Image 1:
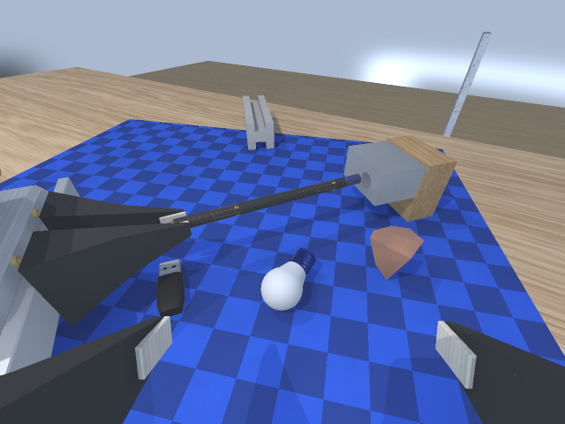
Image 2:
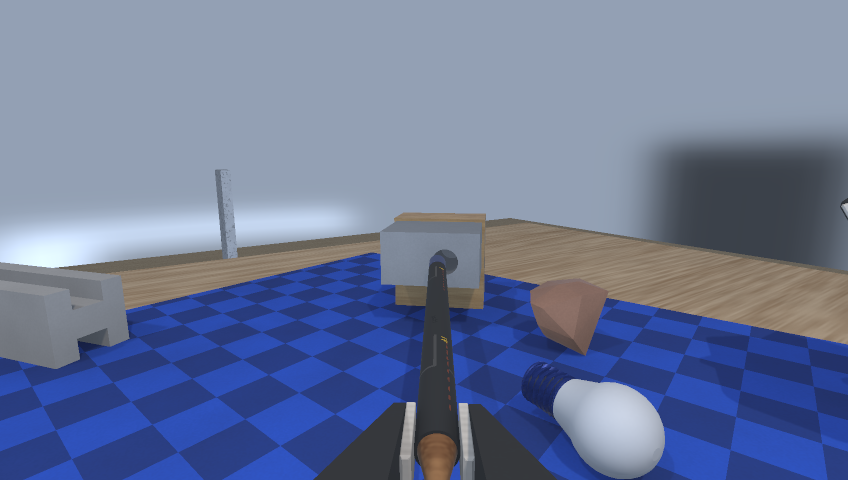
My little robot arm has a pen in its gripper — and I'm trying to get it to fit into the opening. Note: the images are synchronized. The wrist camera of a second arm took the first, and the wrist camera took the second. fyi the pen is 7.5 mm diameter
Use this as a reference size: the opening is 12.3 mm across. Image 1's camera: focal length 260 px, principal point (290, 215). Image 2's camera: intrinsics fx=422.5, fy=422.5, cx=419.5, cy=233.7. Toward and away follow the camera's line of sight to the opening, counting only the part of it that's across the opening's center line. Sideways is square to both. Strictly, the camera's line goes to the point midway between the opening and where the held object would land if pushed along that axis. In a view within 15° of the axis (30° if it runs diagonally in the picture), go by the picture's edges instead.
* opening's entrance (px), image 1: (366, 180)
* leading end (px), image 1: (358, 178)
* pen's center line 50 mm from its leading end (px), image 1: (300, 193)
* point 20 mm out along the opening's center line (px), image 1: (342, 184)
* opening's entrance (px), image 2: (444, 262)
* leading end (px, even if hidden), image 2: (437, 262)
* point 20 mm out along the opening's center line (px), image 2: (439, 273)
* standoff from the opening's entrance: 4.5 mm
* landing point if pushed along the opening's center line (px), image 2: (438, 260)
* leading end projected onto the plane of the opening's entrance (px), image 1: (364, 177)
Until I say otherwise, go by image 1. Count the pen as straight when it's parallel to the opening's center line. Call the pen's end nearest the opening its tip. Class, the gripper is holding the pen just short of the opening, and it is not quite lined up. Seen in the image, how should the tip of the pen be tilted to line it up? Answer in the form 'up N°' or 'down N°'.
down 4°
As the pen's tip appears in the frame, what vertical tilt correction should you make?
Tip tilted down
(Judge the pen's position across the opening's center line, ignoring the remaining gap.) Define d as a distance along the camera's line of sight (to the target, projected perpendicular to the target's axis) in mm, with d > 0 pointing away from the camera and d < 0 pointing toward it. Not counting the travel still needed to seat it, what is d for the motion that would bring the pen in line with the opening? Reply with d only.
-1.9
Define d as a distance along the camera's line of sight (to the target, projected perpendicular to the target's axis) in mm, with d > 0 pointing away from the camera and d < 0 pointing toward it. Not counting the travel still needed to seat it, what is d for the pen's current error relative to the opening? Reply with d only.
1.9
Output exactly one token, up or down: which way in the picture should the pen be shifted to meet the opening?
down
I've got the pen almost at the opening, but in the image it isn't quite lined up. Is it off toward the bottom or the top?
top
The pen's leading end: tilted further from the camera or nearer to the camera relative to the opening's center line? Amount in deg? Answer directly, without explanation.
further, 6 deg
